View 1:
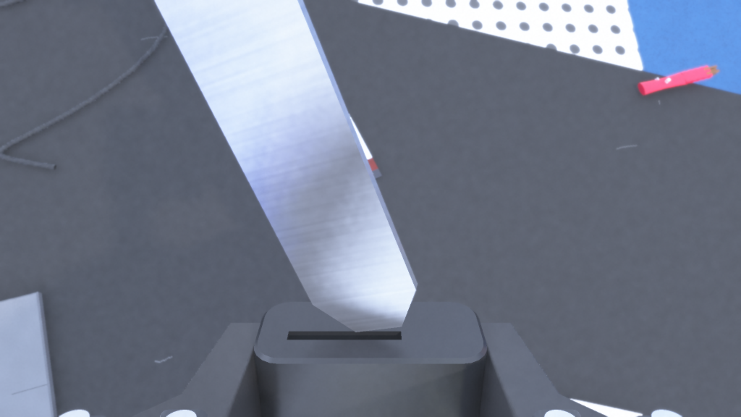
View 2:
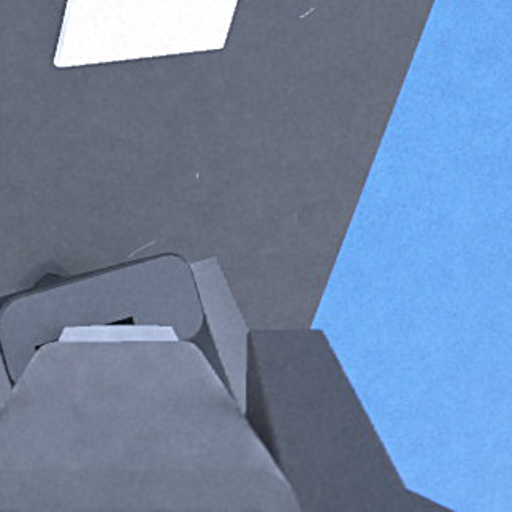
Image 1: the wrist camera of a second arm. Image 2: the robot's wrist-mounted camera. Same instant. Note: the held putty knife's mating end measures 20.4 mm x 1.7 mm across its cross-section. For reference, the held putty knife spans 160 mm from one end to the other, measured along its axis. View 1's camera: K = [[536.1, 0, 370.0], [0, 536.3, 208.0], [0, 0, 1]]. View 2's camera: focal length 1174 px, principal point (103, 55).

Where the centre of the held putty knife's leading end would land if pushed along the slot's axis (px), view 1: (378, 335)
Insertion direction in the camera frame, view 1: [0.00, 0.91, 0.42]
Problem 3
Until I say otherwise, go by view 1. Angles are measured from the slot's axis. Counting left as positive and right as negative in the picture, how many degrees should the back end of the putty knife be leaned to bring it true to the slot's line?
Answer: -21°
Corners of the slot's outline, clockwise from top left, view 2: (34, 346), (132, 315), (135, 328), (37, 359)
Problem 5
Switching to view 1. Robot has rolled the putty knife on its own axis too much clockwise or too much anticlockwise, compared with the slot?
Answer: clockwise
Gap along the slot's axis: 0.002 m
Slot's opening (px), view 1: (344, 335)
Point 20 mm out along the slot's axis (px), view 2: (120, 334)
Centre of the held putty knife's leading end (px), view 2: (118, 327)
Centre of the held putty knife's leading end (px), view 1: (378, 327)
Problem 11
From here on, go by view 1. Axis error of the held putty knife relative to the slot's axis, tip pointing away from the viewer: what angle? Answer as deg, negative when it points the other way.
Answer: 1
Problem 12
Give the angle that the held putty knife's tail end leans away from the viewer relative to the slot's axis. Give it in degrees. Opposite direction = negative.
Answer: -1
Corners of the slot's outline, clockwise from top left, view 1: (288, 331), (401, 331), (401, 339), (286, 339)
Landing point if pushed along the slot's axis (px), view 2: (115, 328)
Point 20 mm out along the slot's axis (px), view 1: (342, 241)
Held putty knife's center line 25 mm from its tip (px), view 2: (118, 340)
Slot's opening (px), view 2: (85, 337)
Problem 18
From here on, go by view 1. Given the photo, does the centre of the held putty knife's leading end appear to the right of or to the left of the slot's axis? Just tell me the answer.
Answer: Right
